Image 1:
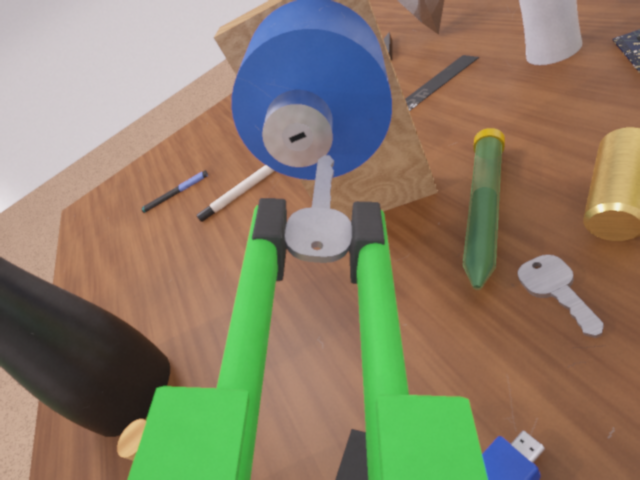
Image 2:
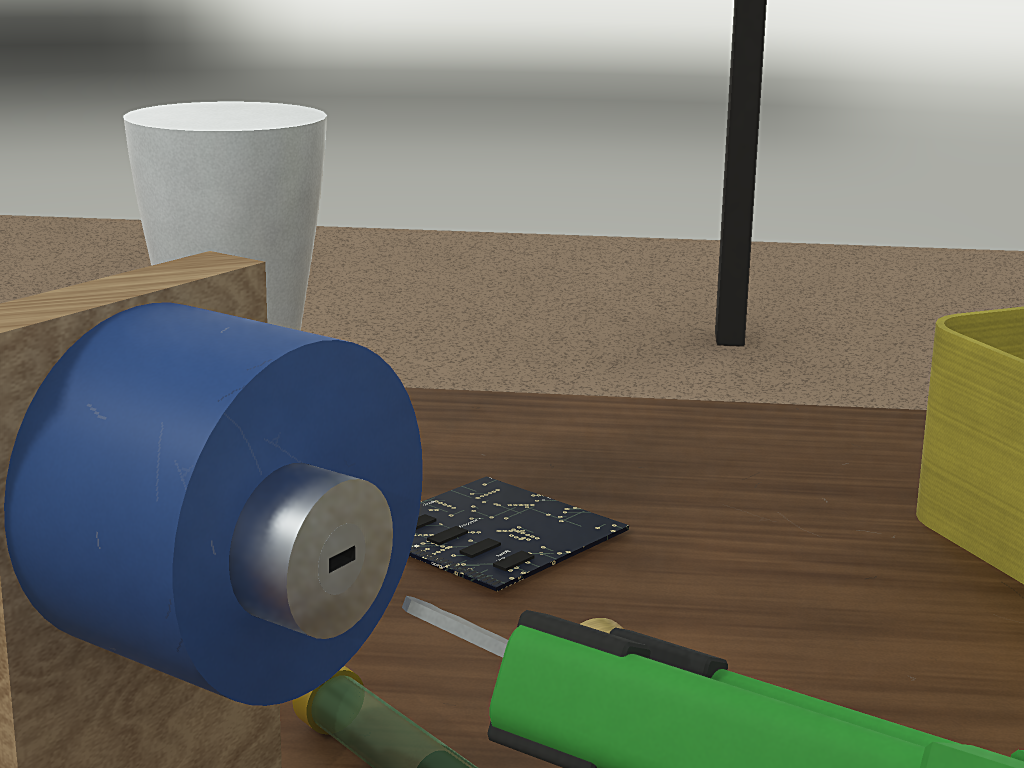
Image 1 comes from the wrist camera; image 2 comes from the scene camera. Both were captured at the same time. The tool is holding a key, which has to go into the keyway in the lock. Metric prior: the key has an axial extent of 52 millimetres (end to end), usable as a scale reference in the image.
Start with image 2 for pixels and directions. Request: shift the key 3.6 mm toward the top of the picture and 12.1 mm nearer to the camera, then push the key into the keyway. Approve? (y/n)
No. Swing the key's back end 5° toward the top of the picture and 3° further from the camera, pivoting on its leading end. Roll it 27° anticlockwise, as seen from its back end. Then make that move, and push it straight in.
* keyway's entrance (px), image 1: (297, 137)
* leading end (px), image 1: (326, 157)
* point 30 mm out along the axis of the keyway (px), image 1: (292, 181)
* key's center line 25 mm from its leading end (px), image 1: (322, 201)
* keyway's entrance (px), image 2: (342, 559)
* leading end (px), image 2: (407, 602)
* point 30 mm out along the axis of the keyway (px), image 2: (486, 605)
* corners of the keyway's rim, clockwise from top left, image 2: (328, 558), (354, 545), (355, 559), (328, 573)
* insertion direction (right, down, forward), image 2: [-0.83, -0.19, 0.53]
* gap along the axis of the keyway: 7.3 mm
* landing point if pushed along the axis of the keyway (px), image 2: (374, 591)
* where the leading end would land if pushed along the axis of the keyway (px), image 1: (327, 148)
